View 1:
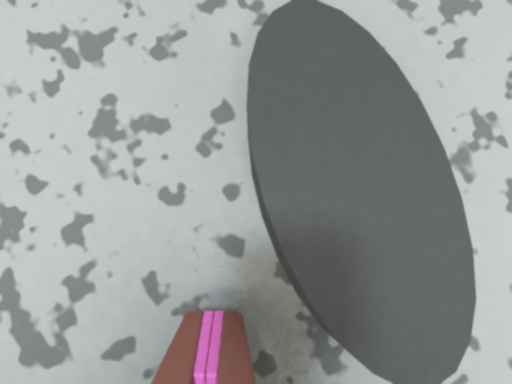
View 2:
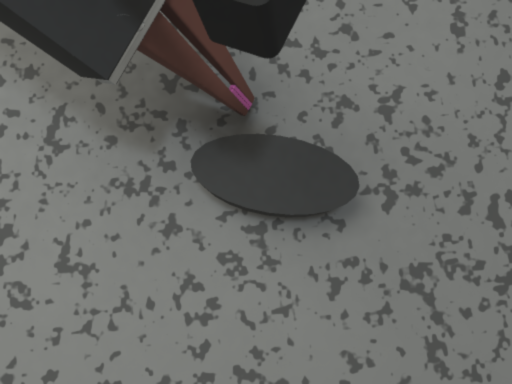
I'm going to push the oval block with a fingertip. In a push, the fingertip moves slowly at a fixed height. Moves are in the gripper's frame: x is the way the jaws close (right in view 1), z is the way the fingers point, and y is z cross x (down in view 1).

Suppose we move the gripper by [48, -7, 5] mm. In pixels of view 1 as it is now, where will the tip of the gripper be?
[394, 281]

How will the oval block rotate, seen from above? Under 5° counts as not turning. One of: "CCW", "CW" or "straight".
CCW

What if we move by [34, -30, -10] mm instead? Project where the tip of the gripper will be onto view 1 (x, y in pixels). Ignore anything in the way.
[364, 237]
